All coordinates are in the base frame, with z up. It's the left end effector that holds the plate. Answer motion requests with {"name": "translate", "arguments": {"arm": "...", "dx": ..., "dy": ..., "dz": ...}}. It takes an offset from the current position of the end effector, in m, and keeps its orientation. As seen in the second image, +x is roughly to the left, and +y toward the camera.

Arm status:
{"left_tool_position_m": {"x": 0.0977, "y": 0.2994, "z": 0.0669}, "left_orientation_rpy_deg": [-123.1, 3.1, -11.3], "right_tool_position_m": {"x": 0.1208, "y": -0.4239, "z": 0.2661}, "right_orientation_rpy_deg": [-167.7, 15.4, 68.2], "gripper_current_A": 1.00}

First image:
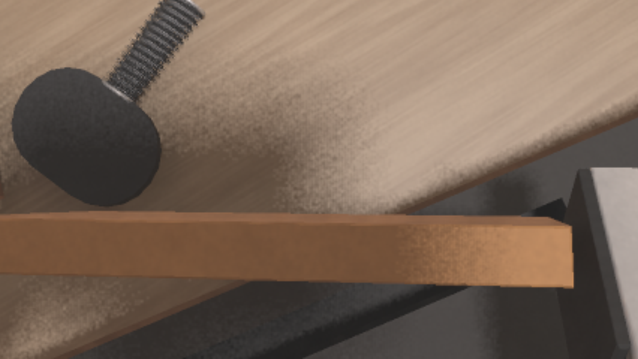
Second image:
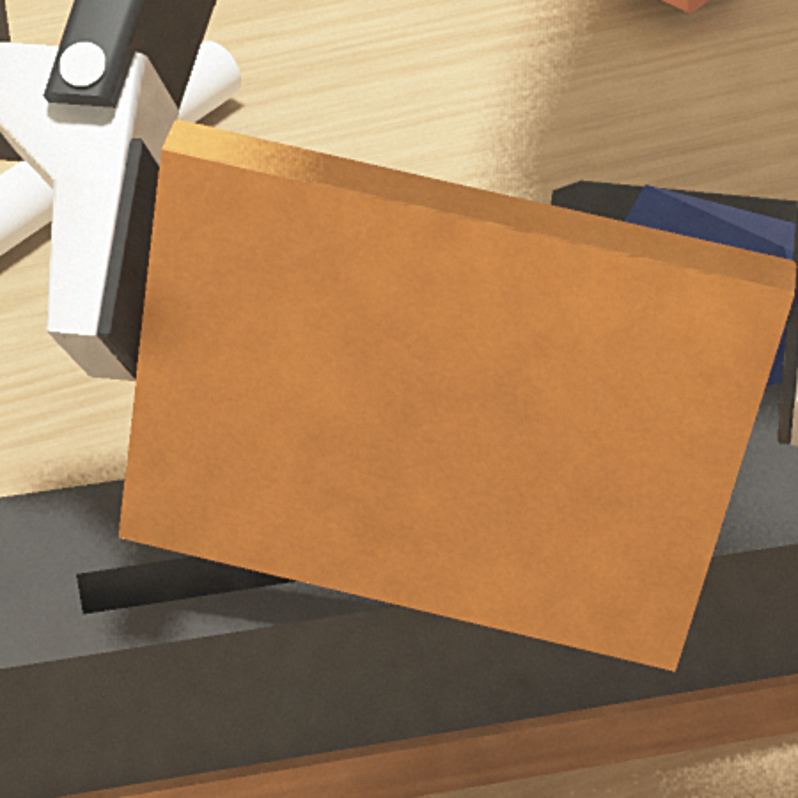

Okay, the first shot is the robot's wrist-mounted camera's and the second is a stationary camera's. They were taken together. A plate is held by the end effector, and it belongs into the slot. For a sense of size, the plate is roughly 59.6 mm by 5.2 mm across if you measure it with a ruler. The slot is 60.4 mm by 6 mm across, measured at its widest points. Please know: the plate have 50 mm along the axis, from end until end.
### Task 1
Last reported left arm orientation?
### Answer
[-123.1, 3.1, -11.3]

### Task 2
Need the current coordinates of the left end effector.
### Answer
{"x": 0.0977, "y": 0.2994, "z": 0.0669}
